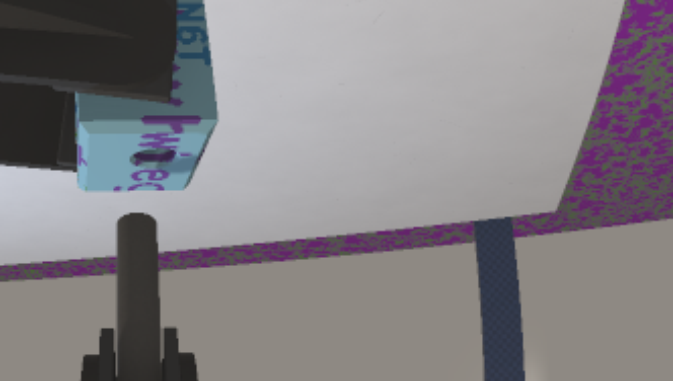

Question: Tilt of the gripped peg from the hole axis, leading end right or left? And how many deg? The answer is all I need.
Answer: 1° right
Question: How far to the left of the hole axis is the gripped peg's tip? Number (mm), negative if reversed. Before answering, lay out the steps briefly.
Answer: Leading end at (136, 224), hole at (155, 158)
Gap along the axis ≈ 12.2 mm
Pushed straight in, it lands at (133, 166)
Its miss has a component of 22.3 px left
Scale that way ≈ 4.96 px/mm
Offset = 22.3 / 4.96 = 4.5 mm
Answer: 4.5
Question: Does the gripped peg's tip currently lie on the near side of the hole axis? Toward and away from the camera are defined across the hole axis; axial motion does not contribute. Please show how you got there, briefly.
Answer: Leading end at (136, 224), hole at (155, 158)
Gap along the axis ≈ 12.2 mm
Pushed straight in, it lands at (133, 166)
Its miss has a component of 7.1 px to the far side
Scale that way ≈ 1.82 px/mm
Offset = 7.1 / 1.82 = 3.9 mm
Answer: no
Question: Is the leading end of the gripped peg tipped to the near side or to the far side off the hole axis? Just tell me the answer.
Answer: far side
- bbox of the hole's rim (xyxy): [134, 150, 176, 166]
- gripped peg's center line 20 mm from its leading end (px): (138, 313)
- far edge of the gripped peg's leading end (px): (137, 235)
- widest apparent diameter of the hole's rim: 43 px
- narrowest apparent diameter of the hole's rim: 16 px
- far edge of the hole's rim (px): (155, 166)
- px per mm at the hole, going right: 5.0
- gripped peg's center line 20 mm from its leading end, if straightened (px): (141, 324)
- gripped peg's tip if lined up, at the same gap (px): (159, 217)
